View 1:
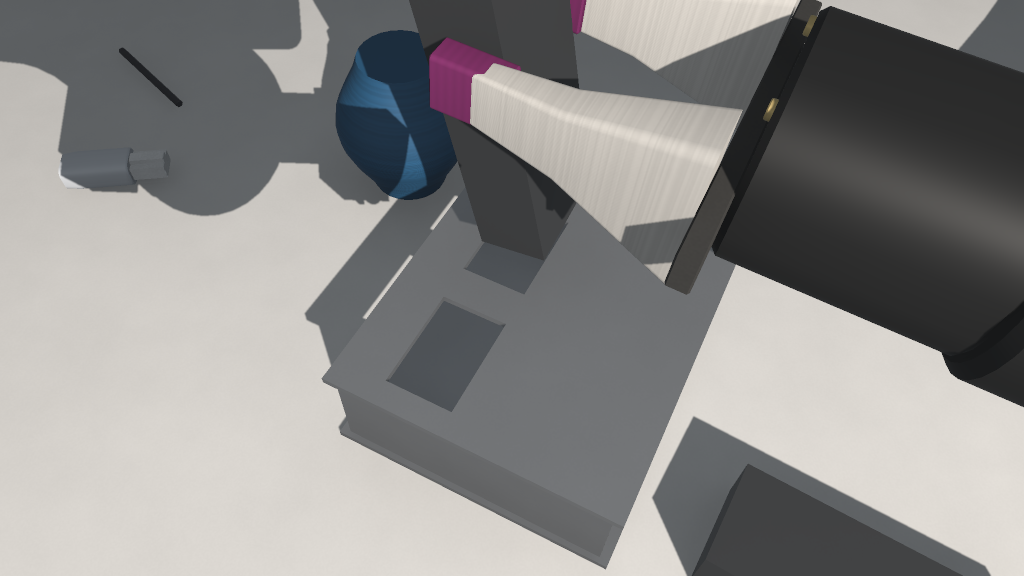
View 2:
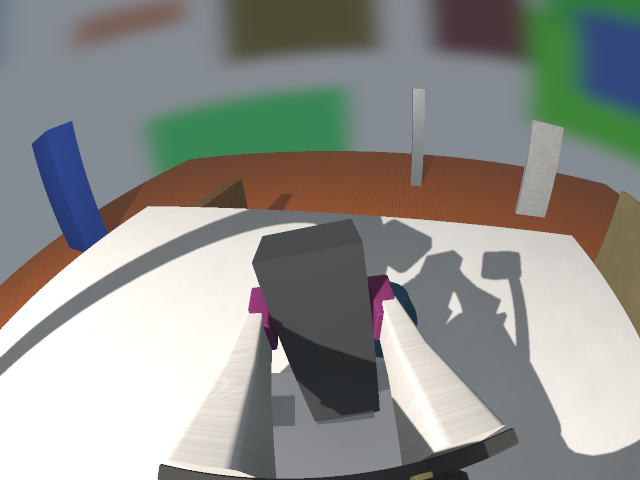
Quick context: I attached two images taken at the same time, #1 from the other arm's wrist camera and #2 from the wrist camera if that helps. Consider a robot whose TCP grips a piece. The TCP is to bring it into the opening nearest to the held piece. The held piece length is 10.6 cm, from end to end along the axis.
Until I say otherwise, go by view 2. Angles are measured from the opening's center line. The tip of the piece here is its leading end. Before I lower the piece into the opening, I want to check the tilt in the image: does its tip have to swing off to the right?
No
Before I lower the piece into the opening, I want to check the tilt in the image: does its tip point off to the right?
Yes
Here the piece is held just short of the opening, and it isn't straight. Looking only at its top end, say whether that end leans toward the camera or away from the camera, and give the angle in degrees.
Away from the camera, 8°
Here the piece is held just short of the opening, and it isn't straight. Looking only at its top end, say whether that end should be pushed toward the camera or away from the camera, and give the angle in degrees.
Toward the camera, 8°
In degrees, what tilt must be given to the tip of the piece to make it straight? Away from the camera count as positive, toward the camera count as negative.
+8°
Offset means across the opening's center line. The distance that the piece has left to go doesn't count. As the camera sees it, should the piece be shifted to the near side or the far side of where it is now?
the far side
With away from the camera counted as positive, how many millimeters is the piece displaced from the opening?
-7 mm
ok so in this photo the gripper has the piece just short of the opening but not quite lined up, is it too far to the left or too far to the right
too far to the right
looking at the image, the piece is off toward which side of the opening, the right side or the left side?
the right side
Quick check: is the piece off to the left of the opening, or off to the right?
It's off to the right.
